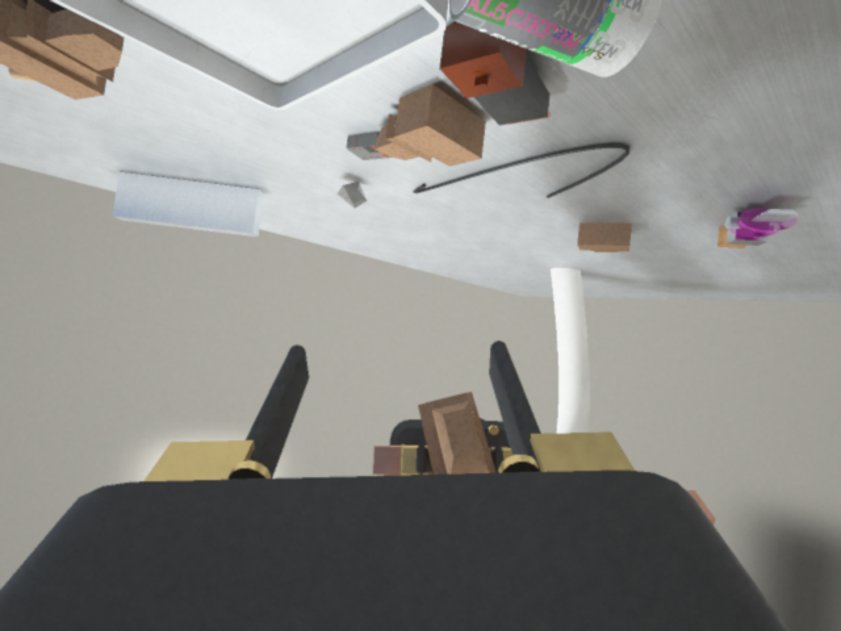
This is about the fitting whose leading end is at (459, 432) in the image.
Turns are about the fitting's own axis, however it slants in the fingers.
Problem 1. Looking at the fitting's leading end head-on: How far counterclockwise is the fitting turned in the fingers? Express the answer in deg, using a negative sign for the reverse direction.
+15

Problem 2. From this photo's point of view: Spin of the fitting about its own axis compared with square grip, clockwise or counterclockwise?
counterclockwise

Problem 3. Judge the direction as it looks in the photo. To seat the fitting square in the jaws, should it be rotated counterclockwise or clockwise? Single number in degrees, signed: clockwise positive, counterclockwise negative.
+15

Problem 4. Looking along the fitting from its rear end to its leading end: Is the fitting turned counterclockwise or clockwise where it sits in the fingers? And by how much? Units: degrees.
15° clockwise

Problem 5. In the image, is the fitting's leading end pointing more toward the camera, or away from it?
toward
